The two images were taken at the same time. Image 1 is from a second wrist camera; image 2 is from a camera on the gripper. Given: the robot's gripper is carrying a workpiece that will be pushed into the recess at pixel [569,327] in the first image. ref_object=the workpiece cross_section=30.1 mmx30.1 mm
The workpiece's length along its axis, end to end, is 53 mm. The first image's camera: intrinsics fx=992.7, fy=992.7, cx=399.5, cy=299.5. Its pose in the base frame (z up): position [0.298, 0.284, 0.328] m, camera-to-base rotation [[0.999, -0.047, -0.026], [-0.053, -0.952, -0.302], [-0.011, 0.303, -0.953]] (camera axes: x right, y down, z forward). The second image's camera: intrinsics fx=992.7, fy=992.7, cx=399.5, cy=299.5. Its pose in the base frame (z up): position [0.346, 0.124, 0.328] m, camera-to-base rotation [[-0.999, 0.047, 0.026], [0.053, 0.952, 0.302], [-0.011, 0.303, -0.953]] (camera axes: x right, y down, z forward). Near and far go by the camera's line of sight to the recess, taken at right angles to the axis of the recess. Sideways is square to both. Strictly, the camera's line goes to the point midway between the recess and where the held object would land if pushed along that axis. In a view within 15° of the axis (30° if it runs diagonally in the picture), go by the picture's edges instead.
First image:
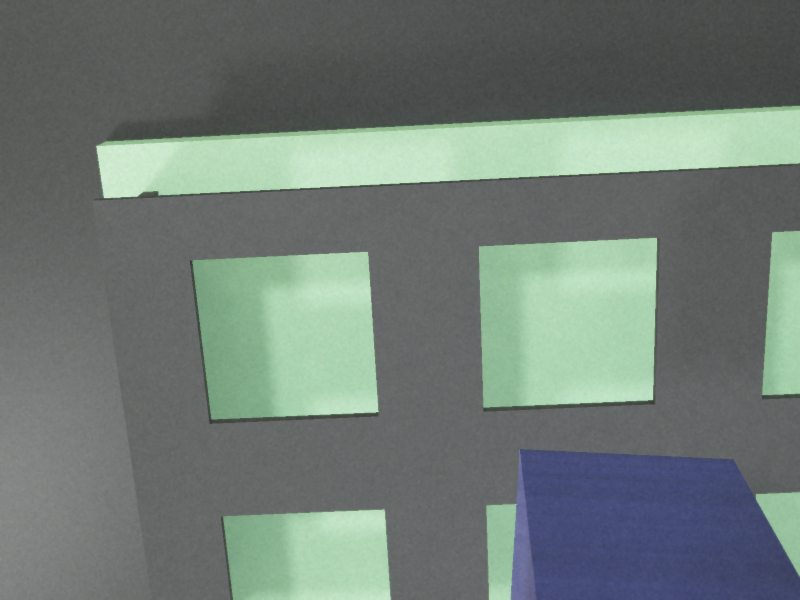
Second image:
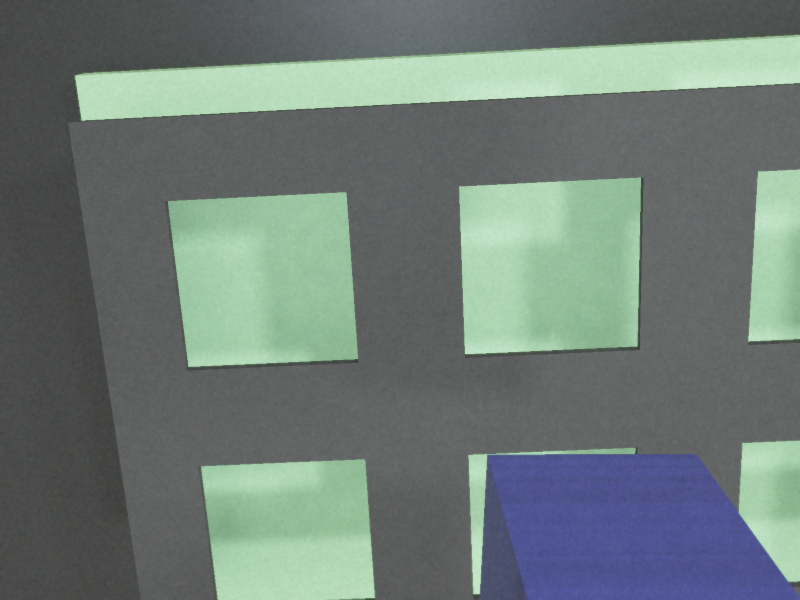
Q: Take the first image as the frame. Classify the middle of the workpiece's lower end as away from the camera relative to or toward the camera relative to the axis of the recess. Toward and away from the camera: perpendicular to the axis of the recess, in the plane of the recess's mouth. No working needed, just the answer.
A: Away
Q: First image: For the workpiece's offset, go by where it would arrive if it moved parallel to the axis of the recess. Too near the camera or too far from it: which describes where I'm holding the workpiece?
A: Too far from it.
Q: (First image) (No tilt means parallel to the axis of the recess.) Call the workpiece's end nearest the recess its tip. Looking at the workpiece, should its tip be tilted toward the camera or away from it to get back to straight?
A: toward
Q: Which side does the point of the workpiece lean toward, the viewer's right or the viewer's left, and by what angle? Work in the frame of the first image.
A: The viewer's right, 2.8°
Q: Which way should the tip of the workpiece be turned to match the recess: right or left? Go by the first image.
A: Left
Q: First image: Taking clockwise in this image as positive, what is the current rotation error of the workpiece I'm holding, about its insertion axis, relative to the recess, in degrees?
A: +4.2°
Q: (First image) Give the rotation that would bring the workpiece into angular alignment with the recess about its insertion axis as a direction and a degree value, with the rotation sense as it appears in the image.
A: anticlockwise 4.2 deg
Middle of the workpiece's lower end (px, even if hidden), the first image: (616, 544)
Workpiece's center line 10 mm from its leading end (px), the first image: (626, 582)
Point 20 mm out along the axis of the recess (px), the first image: (588, 368)
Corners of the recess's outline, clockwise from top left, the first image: (478, 246), (659, 237), (655, 404), (483, 411)
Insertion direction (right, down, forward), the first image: [0.01, -0.30, 0.95]
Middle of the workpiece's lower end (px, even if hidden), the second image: (582, 543)
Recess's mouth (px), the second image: (553, 525)
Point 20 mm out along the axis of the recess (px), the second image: (569, 586)
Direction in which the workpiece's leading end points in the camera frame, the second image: [-0.04, -0.31, 0.95]
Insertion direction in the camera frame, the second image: [0.01, -0.30, 0.95]
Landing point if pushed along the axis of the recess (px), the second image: (547, 429)
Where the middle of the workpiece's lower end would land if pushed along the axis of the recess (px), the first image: (574, 430)
